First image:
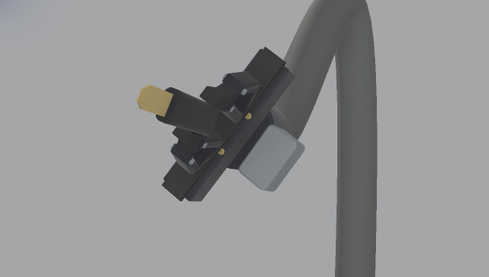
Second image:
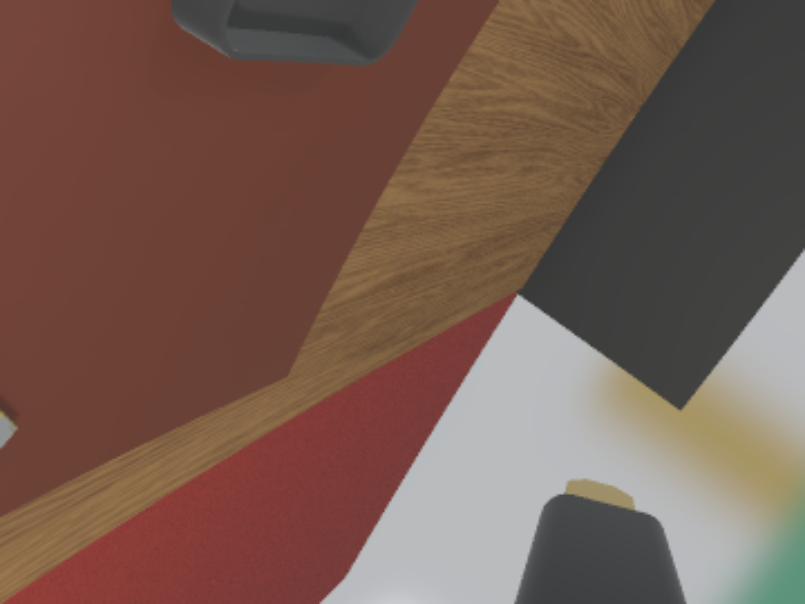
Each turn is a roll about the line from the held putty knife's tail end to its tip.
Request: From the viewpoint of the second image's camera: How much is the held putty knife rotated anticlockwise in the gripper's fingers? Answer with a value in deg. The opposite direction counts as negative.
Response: -16

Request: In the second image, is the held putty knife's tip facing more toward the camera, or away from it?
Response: away
